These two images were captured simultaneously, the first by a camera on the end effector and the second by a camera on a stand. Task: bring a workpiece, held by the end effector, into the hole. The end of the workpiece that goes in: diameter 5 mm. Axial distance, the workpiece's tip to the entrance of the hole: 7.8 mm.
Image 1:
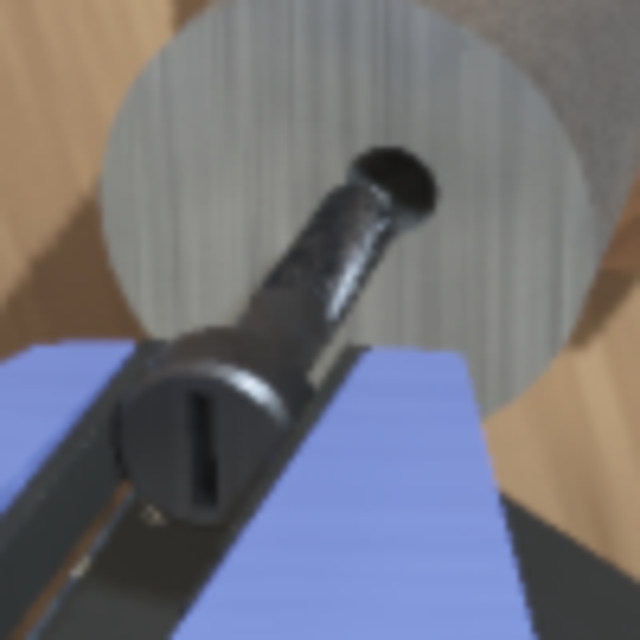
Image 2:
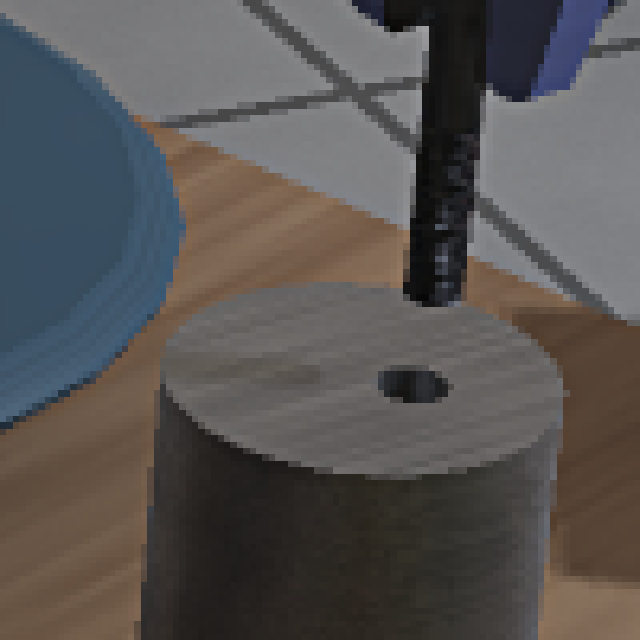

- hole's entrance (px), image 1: [390, 189]
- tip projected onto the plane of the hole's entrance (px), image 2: [424, 381]
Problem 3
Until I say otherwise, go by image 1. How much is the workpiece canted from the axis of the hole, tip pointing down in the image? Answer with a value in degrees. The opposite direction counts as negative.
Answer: 0
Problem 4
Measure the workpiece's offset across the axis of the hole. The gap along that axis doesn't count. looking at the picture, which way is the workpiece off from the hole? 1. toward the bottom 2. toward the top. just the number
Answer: 2
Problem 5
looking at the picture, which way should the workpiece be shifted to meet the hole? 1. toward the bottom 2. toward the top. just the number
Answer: 1
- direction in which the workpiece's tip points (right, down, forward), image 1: [0.04, -0.37, 0.93]
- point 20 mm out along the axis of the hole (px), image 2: [435, 160]
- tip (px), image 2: [433, 295]
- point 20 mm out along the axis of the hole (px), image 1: [307, 316]
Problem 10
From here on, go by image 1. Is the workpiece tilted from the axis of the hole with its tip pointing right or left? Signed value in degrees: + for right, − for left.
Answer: 0
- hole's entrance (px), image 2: [412, 385]
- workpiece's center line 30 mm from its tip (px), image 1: [209, 440]
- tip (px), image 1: [360, 217]
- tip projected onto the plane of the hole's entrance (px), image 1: [390, 172]
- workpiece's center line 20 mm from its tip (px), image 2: [456, 67]
